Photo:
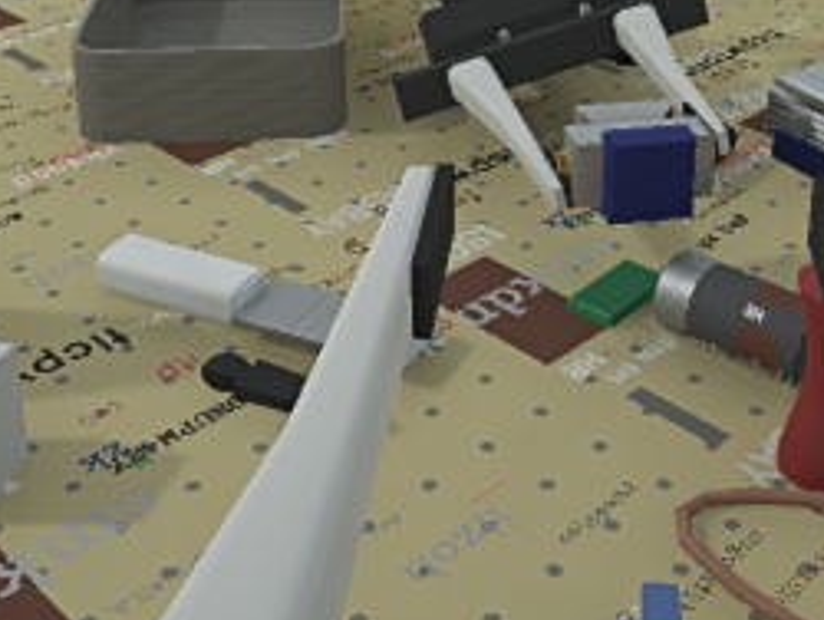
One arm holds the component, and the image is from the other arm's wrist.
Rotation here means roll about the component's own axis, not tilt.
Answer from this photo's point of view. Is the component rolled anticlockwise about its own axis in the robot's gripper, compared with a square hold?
No
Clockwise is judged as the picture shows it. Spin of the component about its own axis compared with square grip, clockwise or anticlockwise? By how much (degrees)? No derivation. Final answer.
15.2° clockwise
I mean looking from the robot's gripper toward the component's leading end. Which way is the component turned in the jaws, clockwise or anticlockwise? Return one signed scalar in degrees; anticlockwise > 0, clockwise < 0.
15.2
